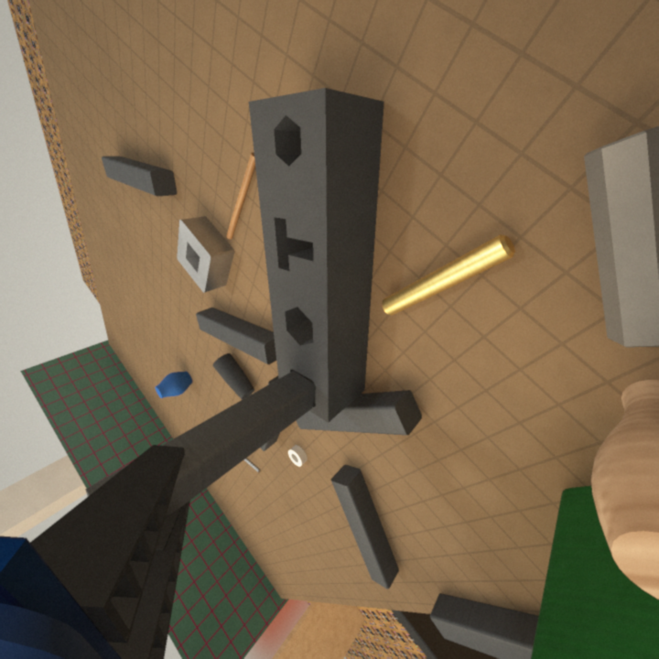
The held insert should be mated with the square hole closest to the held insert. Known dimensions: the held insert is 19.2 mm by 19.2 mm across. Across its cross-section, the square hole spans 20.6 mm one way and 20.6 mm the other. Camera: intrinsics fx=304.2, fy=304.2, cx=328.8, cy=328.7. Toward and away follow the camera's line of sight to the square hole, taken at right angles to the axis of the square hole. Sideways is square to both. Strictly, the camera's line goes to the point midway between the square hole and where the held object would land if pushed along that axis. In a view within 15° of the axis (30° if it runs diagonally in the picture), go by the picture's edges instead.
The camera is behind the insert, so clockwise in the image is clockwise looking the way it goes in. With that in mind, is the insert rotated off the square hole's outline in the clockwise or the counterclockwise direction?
It's rotated off in the clockwise direction.
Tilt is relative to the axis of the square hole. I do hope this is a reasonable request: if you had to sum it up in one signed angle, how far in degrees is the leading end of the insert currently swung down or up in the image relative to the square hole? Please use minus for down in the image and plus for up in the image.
-2°
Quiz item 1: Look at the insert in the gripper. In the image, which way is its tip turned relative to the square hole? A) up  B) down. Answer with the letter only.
B
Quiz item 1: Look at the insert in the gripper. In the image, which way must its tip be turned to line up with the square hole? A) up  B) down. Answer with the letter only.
A
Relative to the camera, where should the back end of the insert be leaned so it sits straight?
Away from the camera
